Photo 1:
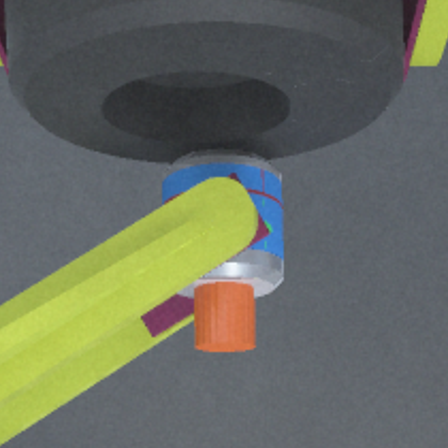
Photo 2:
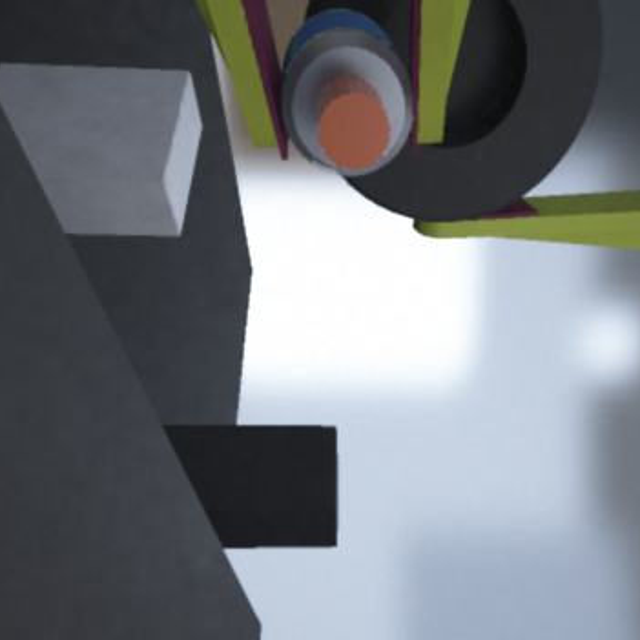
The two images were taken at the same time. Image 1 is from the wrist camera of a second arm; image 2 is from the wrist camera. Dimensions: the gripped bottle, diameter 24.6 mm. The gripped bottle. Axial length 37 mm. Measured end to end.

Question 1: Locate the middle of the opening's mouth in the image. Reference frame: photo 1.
(197, 112)
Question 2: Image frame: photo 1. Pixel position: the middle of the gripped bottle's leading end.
(221, 170)
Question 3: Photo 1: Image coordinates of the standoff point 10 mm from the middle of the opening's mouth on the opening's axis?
(199, 170)
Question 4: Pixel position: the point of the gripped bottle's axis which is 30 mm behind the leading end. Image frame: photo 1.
(224, 314)
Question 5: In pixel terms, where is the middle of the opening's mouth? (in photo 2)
(450, 69)
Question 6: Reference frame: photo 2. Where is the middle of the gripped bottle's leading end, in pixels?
(341, 77)
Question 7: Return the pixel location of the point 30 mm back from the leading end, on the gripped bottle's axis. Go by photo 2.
(351, 120)
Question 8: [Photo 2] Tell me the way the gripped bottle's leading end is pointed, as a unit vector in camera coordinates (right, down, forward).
[-0.12, -0.68, 0.72]
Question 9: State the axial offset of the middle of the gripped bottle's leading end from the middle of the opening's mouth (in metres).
0.0033 m
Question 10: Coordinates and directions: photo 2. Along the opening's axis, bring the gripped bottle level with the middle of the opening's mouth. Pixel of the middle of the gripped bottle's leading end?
(341, 73)
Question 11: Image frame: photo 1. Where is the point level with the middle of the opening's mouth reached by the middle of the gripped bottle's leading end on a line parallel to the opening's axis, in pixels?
(220, 154)
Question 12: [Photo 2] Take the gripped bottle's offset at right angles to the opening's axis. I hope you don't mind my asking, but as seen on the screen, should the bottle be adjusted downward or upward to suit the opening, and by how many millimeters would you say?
Upward, 0.7 mm
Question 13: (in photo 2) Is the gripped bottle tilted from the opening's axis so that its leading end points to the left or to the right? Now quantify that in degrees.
left, 6°
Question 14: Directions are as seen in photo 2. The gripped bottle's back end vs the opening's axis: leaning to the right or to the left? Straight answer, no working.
right
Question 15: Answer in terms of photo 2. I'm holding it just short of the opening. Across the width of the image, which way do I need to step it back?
To the right.
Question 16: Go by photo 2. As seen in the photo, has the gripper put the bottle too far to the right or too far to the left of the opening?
It has put it too far to the left.
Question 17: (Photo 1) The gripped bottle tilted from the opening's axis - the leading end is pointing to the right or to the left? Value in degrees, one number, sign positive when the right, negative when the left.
+1
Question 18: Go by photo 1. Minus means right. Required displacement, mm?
4.1 mm
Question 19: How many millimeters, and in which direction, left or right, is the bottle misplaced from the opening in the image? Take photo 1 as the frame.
4.1 mm, right
